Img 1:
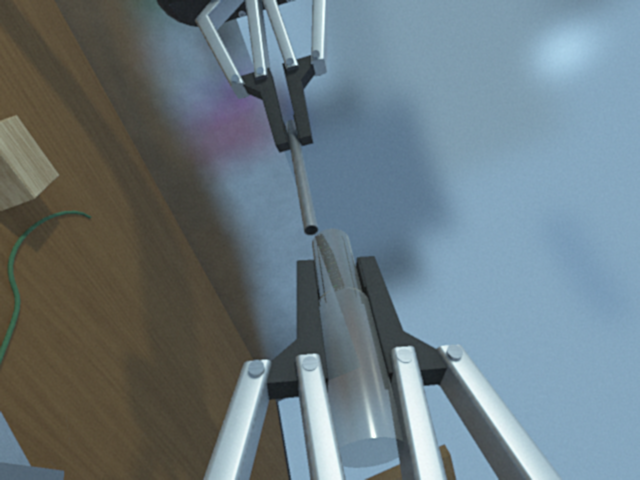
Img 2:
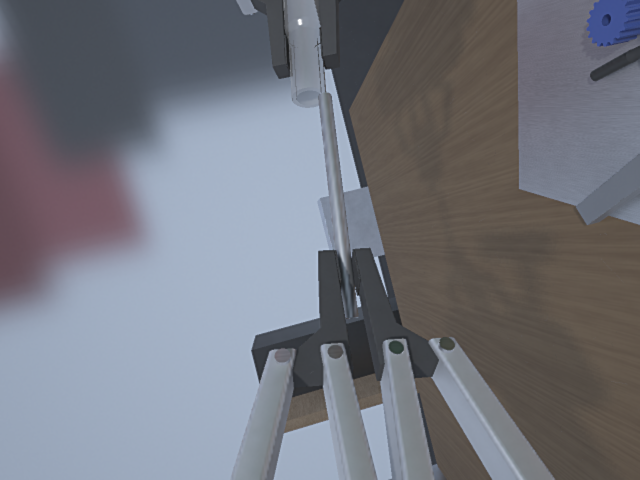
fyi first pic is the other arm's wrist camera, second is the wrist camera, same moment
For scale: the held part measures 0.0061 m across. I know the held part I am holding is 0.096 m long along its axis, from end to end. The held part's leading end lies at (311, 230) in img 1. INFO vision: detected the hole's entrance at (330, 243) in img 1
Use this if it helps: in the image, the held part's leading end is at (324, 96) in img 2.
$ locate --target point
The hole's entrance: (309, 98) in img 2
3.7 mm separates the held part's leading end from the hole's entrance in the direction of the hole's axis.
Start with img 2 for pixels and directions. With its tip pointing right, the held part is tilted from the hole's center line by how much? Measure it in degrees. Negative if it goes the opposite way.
-2
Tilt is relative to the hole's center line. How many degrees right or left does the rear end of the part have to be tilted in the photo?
2° left.
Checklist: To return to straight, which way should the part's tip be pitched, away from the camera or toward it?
The tip should be pitched 3° toward the camera.
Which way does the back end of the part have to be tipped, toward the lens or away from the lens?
Away from the lens
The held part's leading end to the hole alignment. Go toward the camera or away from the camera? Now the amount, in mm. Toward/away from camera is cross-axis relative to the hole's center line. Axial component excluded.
away, 6 mm
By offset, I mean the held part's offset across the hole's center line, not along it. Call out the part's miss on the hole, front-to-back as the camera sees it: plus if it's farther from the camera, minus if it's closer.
-6 mm
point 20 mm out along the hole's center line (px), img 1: (325, 214)
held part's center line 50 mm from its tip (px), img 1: (298, 165)
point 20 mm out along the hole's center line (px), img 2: (311, 138)
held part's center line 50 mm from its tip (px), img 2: (337, 203)
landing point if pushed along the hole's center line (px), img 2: (324, 89)
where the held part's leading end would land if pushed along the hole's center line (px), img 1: (311, 235)
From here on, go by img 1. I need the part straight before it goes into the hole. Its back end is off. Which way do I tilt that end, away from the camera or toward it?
Away from the camera.
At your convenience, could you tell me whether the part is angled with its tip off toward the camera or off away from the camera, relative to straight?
Away
